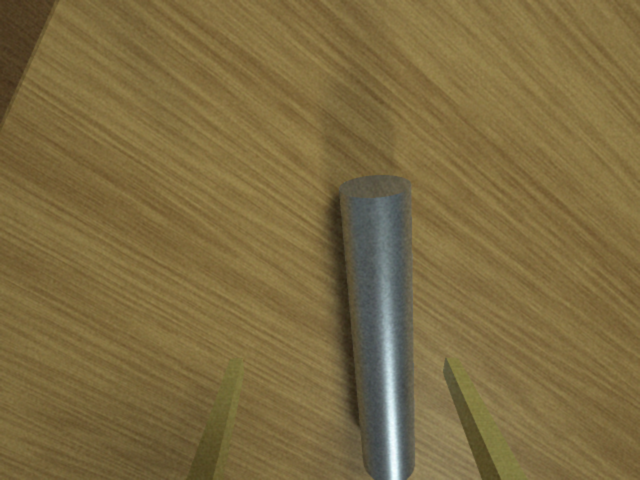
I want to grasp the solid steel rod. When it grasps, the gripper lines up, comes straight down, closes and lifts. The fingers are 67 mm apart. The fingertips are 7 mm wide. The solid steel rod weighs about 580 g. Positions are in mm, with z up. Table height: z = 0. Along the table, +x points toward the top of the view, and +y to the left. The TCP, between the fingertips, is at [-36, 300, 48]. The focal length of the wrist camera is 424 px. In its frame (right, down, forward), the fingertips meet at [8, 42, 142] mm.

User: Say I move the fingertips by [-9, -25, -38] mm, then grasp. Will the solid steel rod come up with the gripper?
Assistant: Yes.

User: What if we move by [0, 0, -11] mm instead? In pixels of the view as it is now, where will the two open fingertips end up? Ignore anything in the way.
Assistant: [248, 343] and [435, 343]

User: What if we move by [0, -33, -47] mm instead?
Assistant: [334, 290] and [488, 289]

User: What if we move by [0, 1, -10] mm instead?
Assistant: [244, 344] and [432, 344]

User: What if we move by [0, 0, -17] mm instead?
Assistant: [250, 332] and [431, 332]
